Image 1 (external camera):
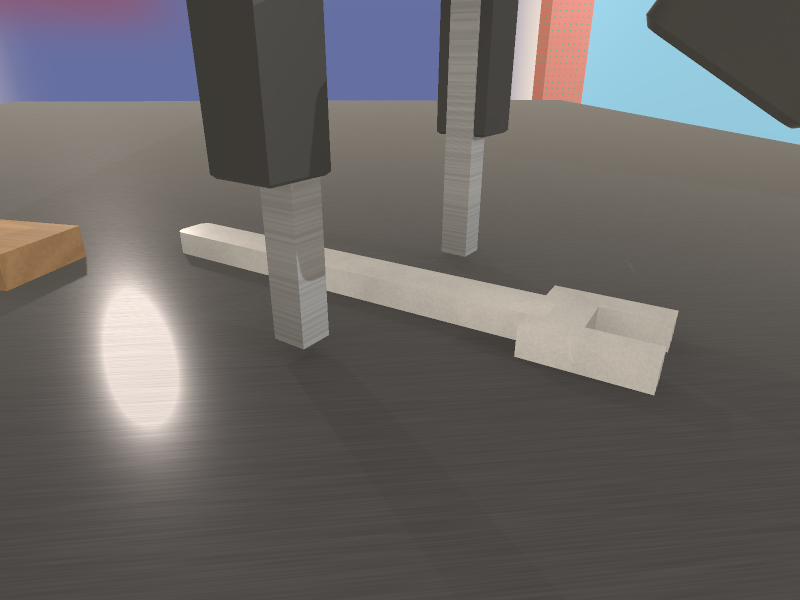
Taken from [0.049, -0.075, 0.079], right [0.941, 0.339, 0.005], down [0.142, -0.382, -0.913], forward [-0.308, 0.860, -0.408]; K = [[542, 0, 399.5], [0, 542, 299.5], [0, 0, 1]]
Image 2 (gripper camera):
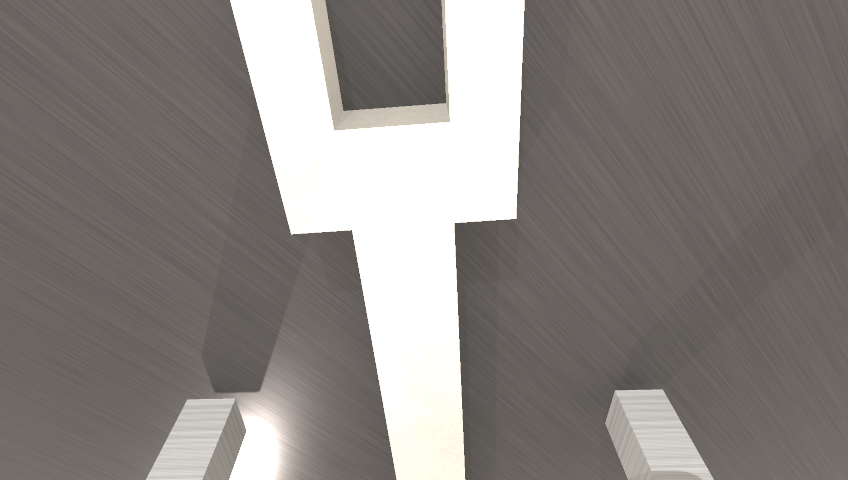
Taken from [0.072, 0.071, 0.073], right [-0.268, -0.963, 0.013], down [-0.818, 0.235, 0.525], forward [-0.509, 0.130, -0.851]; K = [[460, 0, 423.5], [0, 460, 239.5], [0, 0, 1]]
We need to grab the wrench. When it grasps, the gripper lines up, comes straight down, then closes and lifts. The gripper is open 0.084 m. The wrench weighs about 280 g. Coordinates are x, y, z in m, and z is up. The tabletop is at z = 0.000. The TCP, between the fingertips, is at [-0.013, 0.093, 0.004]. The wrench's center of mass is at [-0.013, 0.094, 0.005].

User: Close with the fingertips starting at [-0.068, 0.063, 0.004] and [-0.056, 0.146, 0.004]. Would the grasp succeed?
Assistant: Yes.
